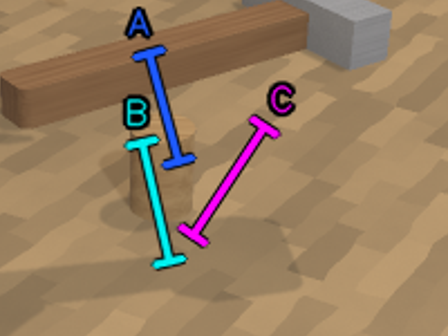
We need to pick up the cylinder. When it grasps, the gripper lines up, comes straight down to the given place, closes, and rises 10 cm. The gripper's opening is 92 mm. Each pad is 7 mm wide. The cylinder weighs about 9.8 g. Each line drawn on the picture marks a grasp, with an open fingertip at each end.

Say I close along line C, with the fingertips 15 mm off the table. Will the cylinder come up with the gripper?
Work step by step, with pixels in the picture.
Open fingertips: [193, 235] and [264, 126]
Way in: clear.
Between the pads: nothing. They close 10 mm to the side of it.
Answer: No
